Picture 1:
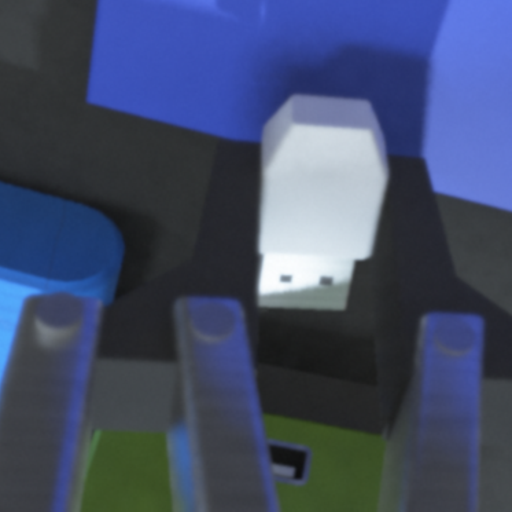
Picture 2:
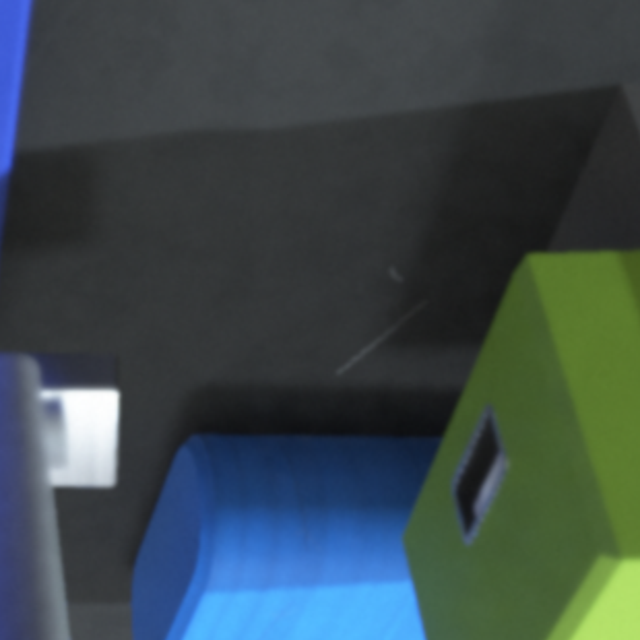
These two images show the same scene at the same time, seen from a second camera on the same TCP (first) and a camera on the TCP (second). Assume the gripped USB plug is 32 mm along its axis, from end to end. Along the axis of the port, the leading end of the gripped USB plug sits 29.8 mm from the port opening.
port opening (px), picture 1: [263, 458]
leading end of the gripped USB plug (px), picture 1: [300, 296]
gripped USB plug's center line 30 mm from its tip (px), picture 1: [329, 124]
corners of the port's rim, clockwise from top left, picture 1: [225, 435], [307, 451], [302, 481], [218, 465]
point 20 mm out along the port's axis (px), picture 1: [282, 381]
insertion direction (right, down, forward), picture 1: [-0.23, 0.73, 0.64]
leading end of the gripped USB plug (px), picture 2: [116, 420]
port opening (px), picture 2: [478, 476]
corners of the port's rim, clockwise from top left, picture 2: [490, 409], [504, 463], [467, 539], [454, 488]
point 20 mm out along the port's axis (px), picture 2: [242, 486]
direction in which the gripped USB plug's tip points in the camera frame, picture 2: [1.00, 0.01, 0.01]
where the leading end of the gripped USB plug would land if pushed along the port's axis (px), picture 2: [459, 407]
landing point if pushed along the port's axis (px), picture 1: [271, 417]

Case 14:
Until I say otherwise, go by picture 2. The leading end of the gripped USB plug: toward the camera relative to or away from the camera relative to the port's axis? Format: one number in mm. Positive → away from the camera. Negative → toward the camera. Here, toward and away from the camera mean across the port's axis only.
+3.7

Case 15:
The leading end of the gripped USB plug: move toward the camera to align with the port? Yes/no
yes

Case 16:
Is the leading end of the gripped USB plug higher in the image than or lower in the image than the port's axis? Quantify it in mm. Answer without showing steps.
higher, 5.9 mm

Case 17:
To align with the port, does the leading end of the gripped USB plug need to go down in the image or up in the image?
down

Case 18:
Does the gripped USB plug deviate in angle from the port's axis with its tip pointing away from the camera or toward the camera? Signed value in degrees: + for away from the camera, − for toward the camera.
-5

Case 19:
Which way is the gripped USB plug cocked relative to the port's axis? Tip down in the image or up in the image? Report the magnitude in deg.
down, 3°

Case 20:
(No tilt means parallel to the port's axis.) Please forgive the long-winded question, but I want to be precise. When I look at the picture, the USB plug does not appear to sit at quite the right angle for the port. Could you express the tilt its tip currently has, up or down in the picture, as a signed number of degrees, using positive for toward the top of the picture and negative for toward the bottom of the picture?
-3°

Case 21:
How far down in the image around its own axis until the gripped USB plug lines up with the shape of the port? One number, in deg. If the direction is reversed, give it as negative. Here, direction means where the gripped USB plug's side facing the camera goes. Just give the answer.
+10

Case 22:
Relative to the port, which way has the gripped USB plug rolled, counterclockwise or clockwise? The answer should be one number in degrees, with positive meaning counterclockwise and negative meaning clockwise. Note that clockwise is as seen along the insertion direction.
+10

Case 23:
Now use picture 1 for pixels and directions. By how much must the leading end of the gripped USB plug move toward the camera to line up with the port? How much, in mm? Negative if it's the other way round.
+6.9
